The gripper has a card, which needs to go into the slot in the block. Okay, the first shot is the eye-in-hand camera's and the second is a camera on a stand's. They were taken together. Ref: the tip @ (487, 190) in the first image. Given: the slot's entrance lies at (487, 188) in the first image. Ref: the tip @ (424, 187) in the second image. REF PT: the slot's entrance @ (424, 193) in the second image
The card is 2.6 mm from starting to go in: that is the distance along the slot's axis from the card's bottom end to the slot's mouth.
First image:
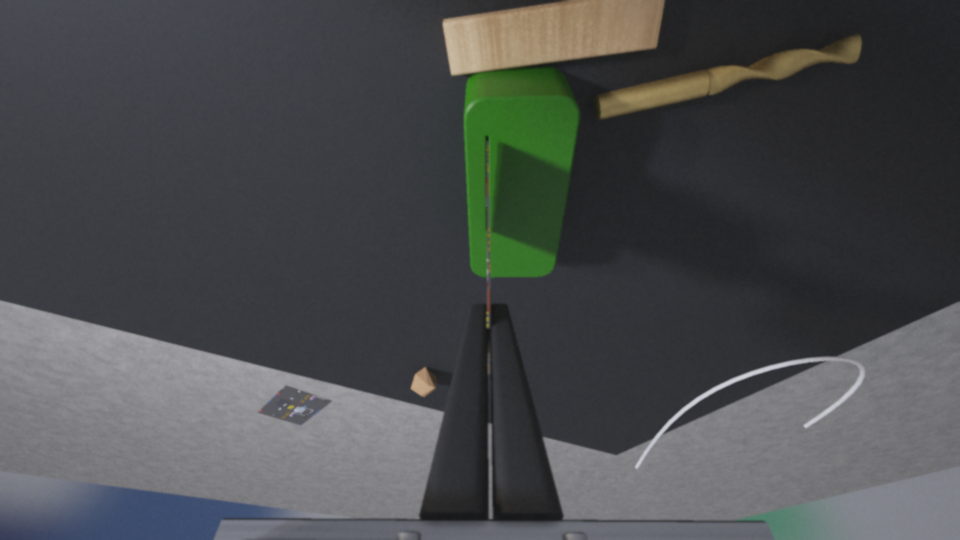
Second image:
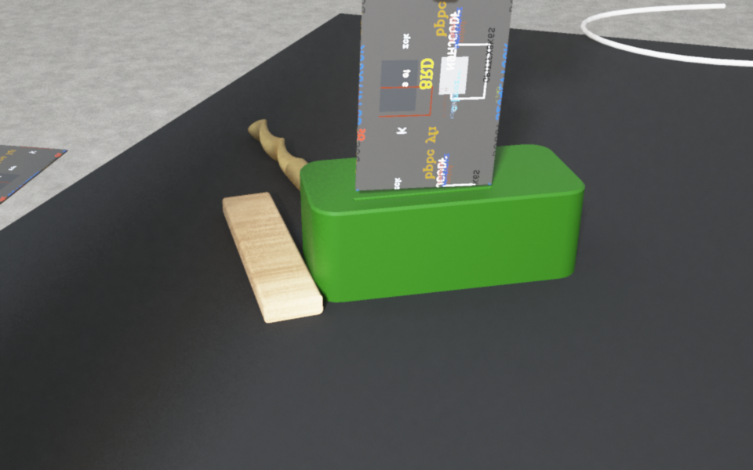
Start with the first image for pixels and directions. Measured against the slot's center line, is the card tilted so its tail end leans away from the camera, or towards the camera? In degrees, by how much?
Away, 2°
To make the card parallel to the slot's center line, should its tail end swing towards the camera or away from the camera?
Towards
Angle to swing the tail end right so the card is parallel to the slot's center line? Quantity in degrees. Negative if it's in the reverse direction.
0
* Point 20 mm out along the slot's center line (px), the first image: (488, 211)
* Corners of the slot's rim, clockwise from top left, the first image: (485, 138), (488, 138), (488, 228), (486, 228)
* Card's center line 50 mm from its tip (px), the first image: (488, 262)
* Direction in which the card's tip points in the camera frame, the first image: [0.01, -0.73, 0.68]
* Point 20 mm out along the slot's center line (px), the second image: (425, 145)
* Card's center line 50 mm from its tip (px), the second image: (434, 60)
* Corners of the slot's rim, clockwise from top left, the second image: (357, 198), (488, 187), (489, 188), (357, 200)
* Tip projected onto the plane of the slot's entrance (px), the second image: (424, 193)
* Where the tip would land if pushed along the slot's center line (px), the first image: (487, 188)
